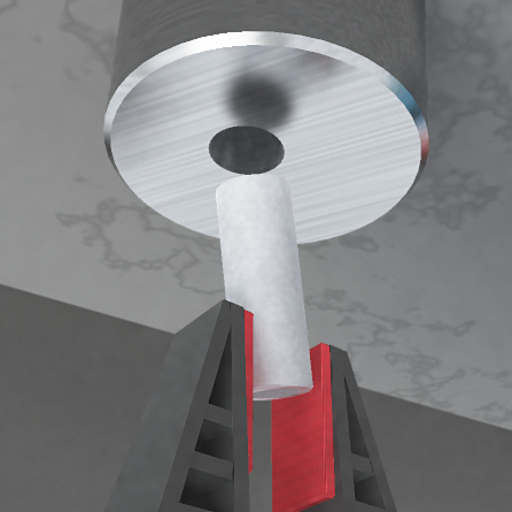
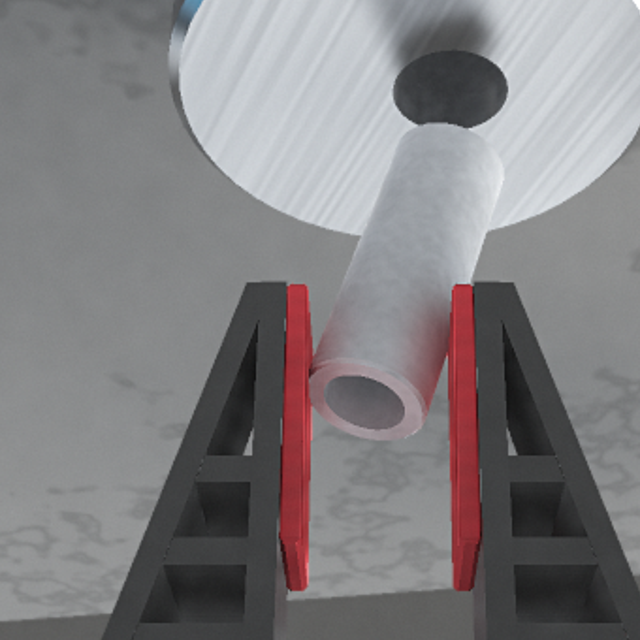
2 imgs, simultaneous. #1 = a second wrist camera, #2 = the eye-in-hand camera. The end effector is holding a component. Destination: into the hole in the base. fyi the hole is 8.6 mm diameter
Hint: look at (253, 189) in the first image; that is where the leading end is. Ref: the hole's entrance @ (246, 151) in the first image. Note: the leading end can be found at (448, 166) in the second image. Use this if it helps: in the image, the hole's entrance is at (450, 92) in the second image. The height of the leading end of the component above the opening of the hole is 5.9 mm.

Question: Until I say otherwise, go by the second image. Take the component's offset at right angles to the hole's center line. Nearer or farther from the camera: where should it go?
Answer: nearer
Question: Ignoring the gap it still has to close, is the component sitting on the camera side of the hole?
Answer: No
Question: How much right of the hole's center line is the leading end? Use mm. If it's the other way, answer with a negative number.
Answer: -0.3
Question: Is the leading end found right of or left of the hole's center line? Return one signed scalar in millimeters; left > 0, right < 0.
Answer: 0.3
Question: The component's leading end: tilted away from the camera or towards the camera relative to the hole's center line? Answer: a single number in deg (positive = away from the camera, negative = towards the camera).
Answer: 7
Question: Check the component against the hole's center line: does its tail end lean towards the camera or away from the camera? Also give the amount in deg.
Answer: 7° towards
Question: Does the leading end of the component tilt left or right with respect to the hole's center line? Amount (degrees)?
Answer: 15° right
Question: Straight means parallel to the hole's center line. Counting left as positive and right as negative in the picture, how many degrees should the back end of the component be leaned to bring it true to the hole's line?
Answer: -15°
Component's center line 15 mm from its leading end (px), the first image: (267, 323)
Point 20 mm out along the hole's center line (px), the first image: (235, 307)
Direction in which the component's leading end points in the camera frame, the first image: [-0.10, -0.98, 0.16]
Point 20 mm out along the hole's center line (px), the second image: (457, 312)
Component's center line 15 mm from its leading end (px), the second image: (395, 316)
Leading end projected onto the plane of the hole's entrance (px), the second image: (446, 106)
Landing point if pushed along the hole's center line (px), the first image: (256, 145)
